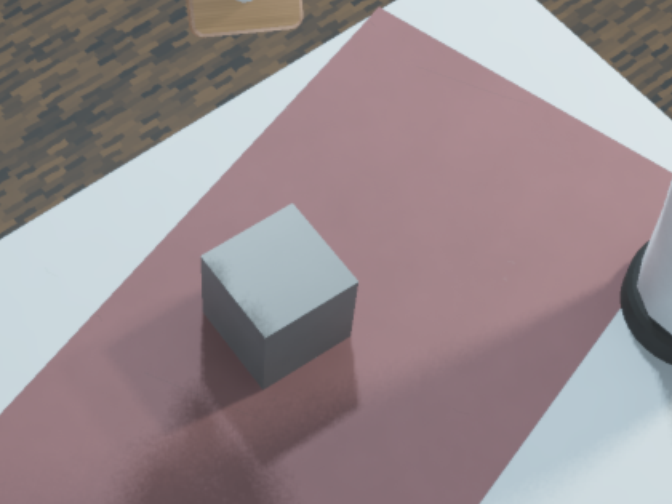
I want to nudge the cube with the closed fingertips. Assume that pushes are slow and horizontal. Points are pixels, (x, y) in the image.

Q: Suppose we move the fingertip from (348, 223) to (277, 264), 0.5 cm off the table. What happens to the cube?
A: It slides, and turns counterclockwise by about 5° (seen from above).
